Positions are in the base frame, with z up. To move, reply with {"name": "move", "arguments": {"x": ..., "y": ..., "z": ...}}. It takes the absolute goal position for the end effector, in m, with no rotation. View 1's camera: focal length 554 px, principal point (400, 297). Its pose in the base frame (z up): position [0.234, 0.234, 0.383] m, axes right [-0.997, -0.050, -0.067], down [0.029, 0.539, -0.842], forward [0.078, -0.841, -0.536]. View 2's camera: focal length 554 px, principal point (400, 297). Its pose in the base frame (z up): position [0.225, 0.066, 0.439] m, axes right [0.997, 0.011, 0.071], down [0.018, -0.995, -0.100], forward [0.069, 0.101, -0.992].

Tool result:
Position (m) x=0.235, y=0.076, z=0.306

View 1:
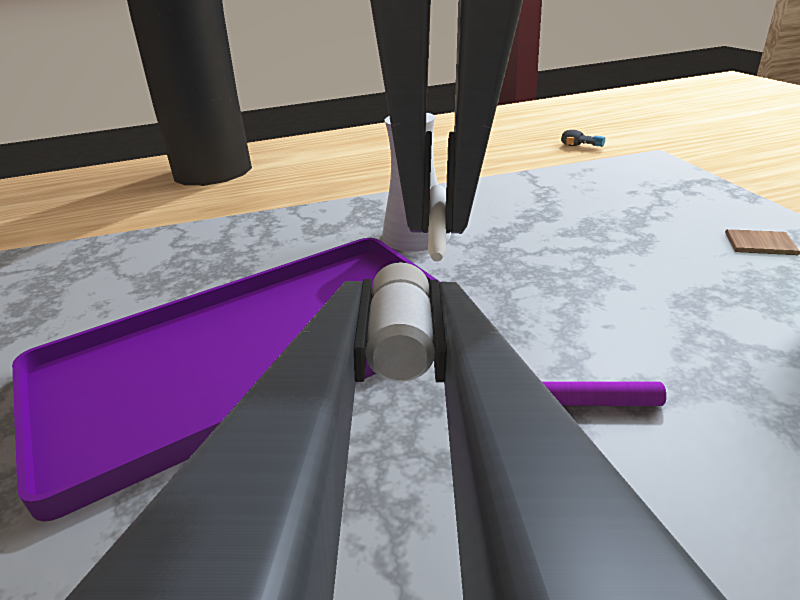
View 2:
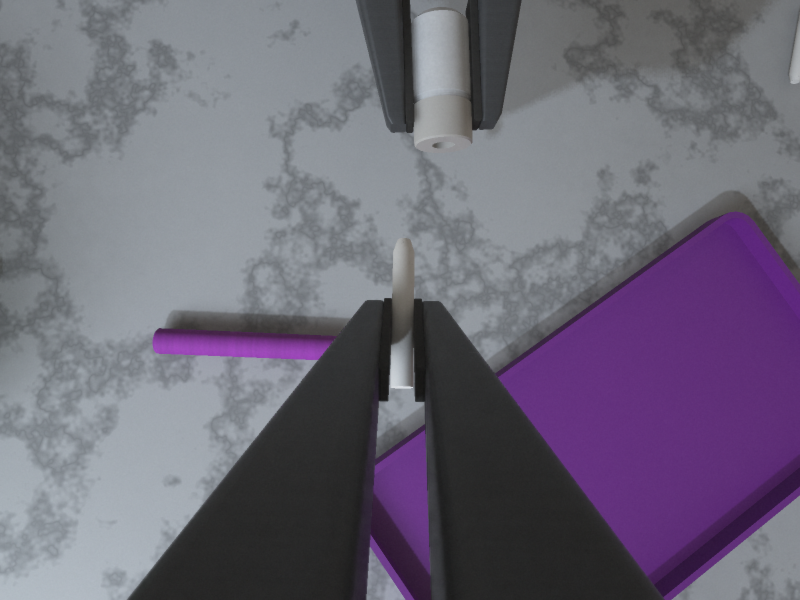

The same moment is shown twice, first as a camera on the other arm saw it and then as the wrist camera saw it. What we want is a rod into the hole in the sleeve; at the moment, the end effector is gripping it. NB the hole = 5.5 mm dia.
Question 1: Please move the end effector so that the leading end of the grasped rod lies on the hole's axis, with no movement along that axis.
{"name": "move", "arguments": {"x": 0.245, "y": 0.076, "z": 0.308}}
